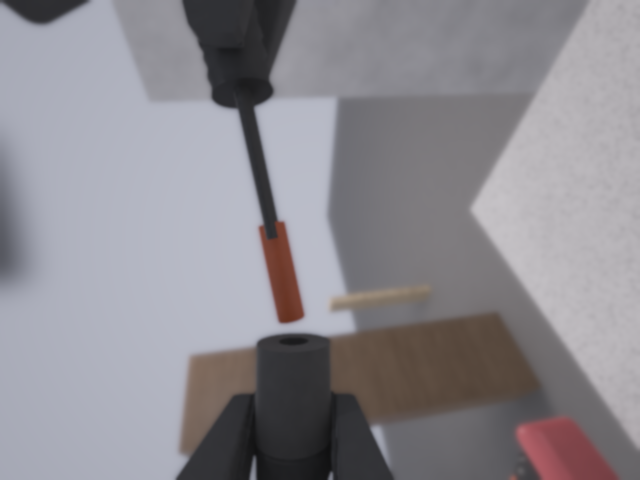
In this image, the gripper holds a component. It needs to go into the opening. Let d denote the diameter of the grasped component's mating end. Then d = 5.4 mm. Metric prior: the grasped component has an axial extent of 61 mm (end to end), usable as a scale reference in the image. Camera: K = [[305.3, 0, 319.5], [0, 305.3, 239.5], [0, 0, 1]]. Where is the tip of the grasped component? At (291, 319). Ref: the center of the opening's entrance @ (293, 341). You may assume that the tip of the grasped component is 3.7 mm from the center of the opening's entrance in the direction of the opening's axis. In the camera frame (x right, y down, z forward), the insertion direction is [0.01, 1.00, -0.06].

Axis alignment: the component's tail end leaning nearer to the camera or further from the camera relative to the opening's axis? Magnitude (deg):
Nearer, 3.4°

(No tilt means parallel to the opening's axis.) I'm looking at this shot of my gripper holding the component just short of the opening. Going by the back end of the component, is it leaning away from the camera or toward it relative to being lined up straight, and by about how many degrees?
Toward the camera, 3.4°

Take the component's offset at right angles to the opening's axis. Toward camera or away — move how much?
1.5 mm toward the camera.

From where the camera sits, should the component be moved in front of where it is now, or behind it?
in front

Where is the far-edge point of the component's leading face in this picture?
(291, 316)

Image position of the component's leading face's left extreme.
(278, 322)

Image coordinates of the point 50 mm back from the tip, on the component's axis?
(237, 66)

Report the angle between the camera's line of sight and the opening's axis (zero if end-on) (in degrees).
75.4°

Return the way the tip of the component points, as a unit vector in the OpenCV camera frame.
[0.21, 0.98, 0.01]

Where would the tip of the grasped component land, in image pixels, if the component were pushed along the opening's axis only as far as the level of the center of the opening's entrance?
(291, 339)
